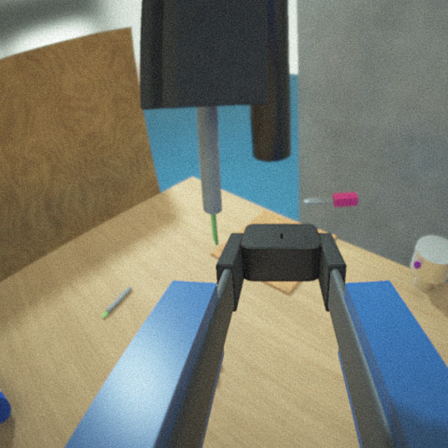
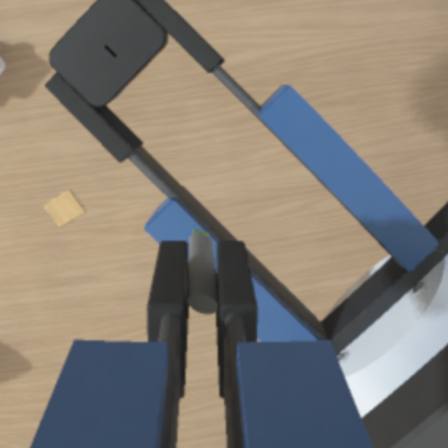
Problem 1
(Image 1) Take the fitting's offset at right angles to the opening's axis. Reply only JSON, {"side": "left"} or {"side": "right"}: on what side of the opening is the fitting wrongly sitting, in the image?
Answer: {"side": "left"}
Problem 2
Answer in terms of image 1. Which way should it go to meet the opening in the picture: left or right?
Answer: Right
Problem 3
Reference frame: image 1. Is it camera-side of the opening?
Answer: Yes.
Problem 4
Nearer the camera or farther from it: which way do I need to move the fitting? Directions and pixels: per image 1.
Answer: Farther from it.
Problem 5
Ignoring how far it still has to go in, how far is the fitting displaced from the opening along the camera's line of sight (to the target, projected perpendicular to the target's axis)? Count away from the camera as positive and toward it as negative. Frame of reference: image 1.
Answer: -52.7 mm
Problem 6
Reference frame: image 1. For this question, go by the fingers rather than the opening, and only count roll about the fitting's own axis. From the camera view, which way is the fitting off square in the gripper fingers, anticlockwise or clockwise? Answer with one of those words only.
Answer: clockwise
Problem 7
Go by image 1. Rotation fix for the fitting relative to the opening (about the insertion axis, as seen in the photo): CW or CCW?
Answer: CW
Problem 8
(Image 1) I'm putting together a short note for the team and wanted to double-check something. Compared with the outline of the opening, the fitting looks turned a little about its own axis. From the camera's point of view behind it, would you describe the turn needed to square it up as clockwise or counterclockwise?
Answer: Clockwise
